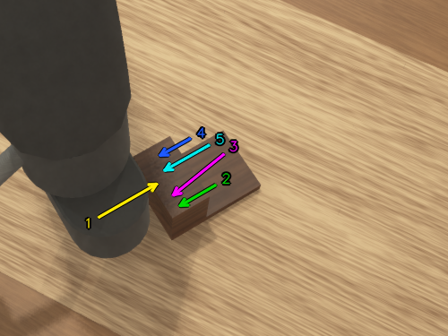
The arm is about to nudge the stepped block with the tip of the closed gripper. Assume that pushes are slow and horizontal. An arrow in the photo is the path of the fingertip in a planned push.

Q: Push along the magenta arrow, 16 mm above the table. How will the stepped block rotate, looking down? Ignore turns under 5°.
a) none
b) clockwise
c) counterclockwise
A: a
